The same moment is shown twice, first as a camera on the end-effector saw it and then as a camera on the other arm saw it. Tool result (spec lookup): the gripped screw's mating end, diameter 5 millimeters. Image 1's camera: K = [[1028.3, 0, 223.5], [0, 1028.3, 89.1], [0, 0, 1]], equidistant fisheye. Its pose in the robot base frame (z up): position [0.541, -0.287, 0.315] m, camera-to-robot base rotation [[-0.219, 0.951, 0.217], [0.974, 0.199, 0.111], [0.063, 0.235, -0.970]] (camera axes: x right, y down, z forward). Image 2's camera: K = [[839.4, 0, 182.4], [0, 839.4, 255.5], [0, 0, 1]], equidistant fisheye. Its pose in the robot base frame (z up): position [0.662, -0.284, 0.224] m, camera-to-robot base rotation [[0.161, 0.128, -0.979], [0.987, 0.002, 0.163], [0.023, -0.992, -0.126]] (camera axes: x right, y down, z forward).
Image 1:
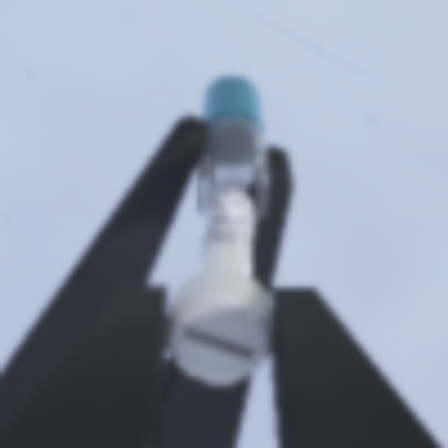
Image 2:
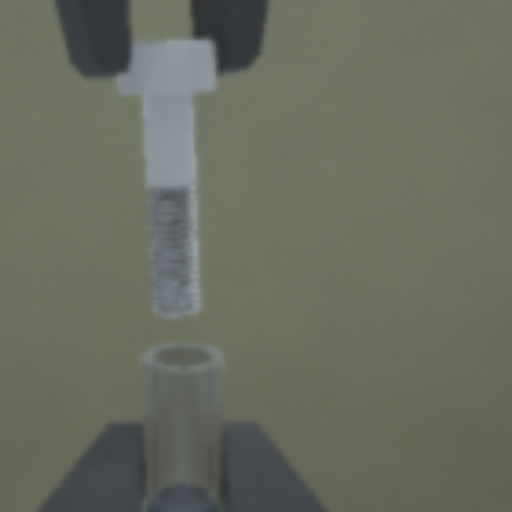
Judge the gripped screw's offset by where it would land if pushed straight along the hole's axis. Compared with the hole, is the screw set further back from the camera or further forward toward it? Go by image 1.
Further forward

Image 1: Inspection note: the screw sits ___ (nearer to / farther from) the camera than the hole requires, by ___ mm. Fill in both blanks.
Nearer to, 1.2 mm

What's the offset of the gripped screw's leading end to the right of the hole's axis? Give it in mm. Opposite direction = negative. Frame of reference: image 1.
-0.2

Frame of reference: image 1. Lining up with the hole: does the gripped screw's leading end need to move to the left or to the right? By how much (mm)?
right, 0.2 mm

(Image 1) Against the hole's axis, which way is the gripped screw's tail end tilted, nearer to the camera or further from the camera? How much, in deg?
0°

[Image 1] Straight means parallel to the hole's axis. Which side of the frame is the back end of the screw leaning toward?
Left

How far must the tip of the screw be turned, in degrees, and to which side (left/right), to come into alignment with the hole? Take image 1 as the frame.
3 degrees, left

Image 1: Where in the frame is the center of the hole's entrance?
x=232, y=199

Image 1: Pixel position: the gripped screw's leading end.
x=231, y=208

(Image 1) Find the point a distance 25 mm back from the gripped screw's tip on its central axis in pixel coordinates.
x=220, y=329

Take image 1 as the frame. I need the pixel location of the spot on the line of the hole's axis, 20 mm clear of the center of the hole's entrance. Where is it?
x=233, y=286

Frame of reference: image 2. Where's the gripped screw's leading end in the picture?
x=176, y=309

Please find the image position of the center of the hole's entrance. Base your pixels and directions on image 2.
x=182, y=356

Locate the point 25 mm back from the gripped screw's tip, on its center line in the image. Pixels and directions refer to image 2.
x=166, y=63

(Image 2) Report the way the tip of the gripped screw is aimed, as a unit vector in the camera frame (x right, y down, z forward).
[0.04, 0.96, 0.26]

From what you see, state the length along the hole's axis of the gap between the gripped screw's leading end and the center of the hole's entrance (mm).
4.8 mm

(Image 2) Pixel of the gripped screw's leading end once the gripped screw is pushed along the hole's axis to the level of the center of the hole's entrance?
x=176, y=352

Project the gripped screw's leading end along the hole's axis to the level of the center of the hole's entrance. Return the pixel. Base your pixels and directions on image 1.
x=231, y=190

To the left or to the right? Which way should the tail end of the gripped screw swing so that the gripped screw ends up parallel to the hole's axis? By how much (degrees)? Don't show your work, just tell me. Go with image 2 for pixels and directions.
right, 2°

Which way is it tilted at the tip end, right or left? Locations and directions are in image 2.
right
